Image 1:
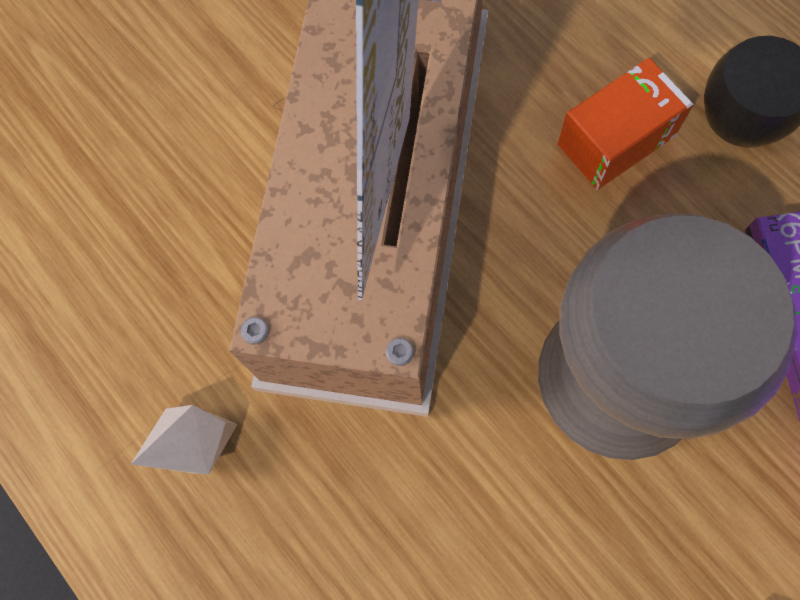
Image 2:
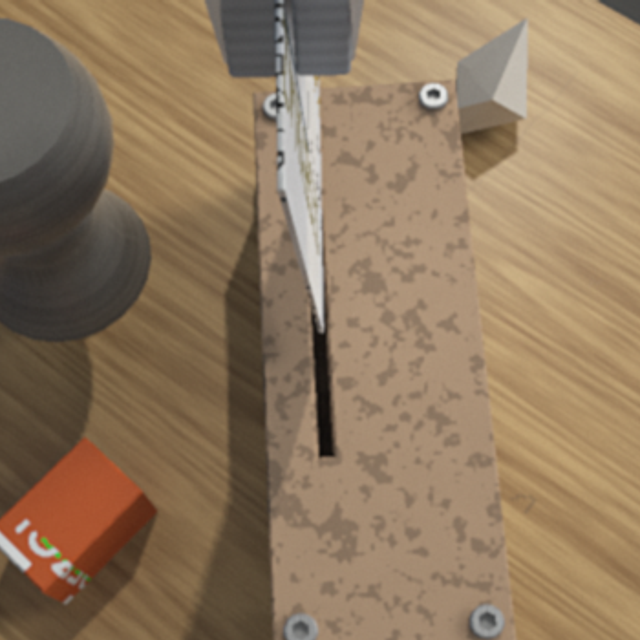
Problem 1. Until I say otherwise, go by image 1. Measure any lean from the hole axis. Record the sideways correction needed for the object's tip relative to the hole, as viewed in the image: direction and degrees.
Right, 6°

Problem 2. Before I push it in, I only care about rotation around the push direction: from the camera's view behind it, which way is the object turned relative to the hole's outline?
Clockwise

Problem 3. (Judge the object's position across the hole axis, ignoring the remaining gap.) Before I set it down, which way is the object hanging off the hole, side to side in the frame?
Left

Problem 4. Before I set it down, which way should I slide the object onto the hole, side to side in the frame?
Right

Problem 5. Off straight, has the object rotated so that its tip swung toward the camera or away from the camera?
Toward the camera

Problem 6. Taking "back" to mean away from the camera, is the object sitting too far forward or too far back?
too far forward

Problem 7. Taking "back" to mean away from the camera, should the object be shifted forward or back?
back

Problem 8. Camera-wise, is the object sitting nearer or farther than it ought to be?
nearer
